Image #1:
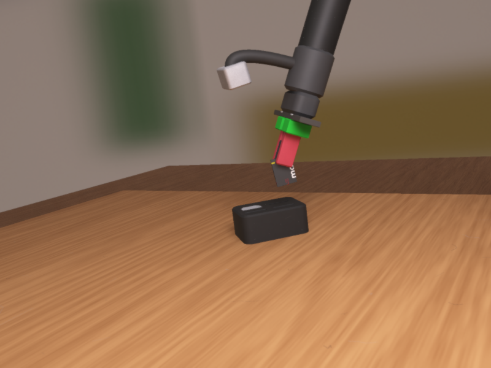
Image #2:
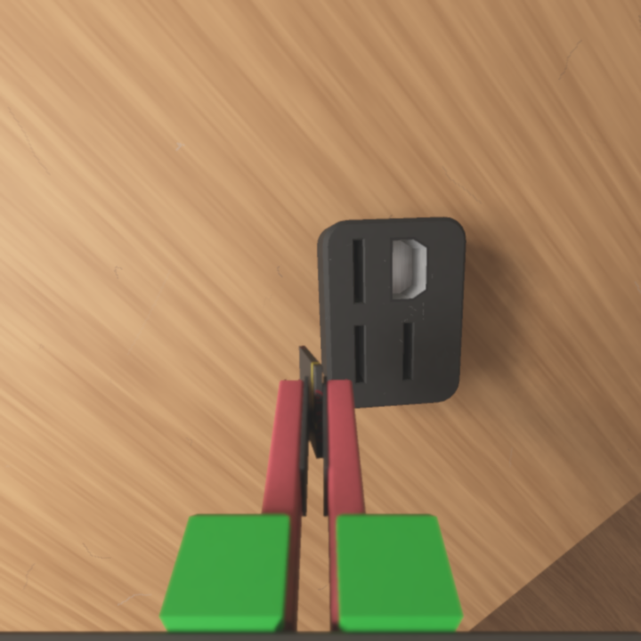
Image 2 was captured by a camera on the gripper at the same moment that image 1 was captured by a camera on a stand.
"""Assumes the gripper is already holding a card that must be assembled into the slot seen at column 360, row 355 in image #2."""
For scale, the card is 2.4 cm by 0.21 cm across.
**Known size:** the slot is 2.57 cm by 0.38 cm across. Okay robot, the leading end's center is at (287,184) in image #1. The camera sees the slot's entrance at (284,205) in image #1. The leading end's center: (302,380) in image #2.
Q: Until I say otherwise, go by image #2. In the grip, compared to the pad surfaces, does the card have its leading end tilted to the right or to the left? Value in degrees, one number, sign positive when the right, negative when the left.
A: -11
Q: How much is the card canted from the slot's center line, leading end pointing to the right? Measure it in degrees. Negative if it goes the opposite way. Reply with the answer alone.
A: -8
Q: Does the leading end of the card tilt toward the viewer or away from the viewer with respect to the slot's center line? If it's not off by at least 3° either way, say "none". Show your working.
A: Leading end at (302,380)
30 mm back along its center line: (318,410)
If it were straight, that would be at (306,423)
The difference has a component of 7.4 px toward the viewer
At about 3.59 px/mm, that's 7.4 / 3.59 = 2.1 mm
Its back end leans asin(2.1 / 30) = 4° that way, so its leading end points away from the viewer
=> Away
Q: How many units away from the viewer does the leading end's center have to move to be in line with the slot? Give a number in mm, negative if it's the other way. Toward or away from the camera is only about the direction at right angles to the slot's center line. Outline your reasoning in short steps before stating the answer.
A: Image #2: leading end at (302,380), slot at (360,355)
Image #1: leading end at (287,184), slot at (284,205)
Let g be the gap along the axis, d the offset away from image #2's camera, and s the offset to the right in image #2
s ≈ -24.0 mm
In image #2 it looks -3.3 mm out along the axis: 0.35 g + 0.91 d + 0.21 s = -3.3
In image #1 it looks 23.9 mm out along the axis: 0.97 g + 0.14 d + 0.19 s = 23.9
Solving: g = 30.8 mm, d = -9.9 mm
=> 9.9
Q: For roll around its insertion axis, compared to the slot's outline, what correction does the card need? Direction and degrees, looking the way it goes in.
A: Counterclockwise 2°
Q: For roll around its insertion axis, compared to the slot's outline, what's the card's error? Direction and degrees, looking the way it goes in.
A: Clockwise 2°
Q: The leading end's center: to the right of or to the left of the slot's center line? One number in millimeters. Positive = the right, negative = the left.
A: -24.0
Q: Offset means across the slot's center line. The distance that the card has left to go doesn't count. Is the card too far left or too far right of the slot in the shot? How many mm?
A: Left, 24.0 mm
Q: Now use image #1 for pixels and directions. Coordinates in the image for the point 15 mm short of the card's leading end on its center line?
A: (283,171)
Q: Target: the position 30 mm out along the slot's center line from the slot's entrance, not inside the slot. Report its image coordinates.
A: (281,181)
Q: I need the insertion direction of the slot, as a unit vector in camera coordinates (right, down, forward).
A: [0.12, 0.98, 0.18]
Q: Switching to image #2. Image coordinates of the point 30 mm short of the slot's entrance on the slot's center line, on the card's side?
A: (376,380)
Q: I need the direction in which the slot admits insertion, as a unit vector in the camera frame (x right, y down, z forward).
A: [-0.08, -0.20, 0.98]
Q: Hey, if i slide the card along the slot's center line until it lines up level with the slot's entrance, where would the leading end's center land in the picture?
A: (300,353)
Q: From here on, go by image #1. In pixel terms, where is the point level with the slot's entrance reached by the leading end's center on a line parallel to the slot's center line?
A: (290,210)
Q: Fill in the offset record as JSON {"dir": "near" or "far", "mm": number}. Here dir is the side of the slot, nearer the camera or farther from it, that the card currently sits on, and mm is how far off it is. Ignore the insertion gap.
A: {"dir": "near", "mm": 25.2}
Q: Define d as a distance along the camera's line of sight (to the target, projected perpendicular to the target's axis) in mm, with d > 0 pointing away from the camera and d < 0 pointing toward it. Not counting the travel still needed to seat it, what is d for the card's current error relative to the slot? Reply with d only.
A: -25.2
